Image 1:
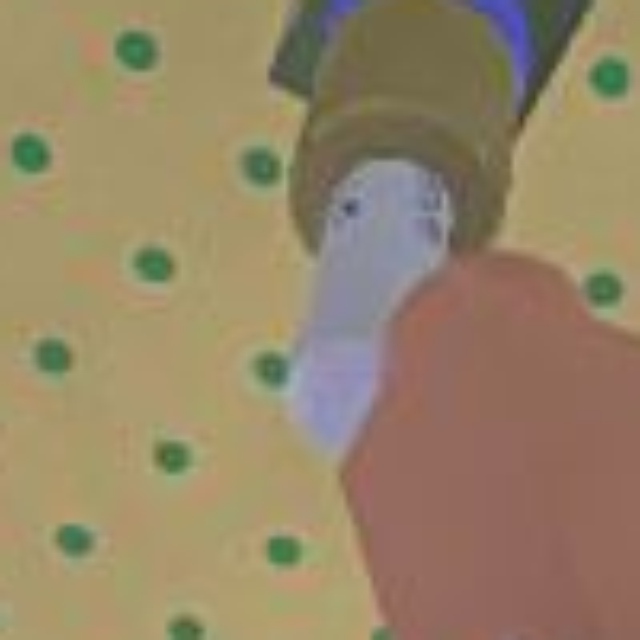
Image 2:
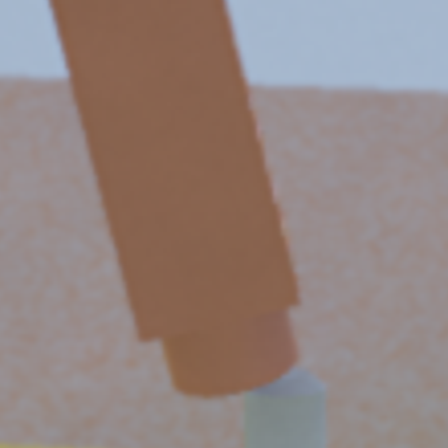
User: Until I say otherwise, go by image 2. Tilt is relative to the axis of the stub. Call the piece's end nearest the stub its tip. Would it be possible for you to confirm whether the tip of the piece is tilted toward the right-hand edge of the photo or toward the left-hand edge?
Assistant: It is tilted toward the right-hand edge.
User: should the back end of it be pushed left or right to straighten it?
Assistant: right
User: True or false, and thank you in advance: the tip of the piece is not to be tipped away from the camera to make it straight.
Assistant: True
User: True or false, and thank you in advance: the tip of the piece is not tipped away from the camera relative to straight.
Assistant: False
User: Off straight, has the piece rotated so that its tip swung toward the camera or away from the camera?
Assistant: Away from the camera
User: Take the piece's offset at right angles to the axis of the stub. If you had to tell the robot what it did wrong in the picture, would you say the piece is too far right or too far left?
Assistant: I'd say it's too far left.
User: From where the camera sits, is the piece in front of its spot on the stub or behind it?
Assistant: in front
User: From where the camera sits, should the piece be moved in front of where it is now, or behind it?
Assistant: behind
